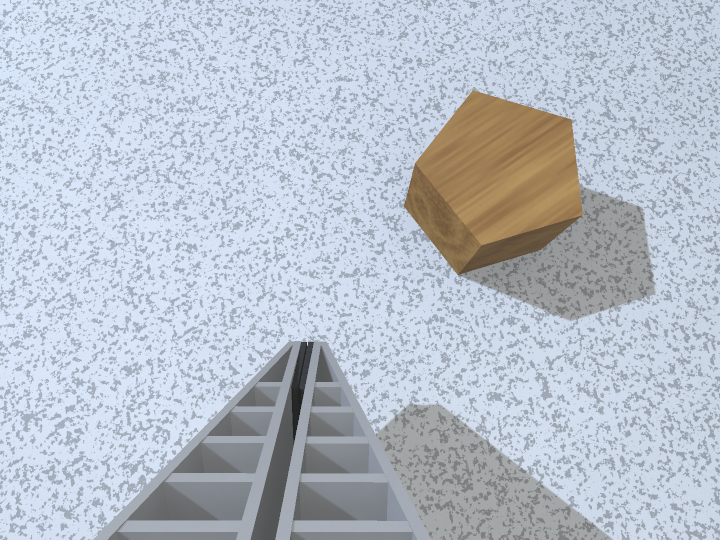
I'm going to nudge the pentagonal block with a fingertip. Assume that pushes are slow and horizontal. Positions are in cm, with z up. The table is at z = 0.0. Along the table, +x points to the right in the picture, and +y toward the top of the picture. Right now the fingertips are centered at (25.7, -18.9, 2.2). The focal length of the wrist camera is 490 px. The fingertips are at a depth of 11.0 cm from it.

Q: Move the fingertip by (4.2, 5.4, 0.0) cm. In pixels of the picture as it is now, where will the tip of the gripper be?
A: (481, 154)

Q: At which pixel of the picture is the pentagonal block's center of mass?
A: (489, 188)

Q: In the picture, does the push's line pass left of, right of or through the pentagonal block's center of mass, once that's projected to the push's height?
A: Left of it

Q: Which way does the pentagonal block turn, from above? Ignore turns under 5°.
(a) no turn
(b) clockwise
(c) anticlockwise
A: b
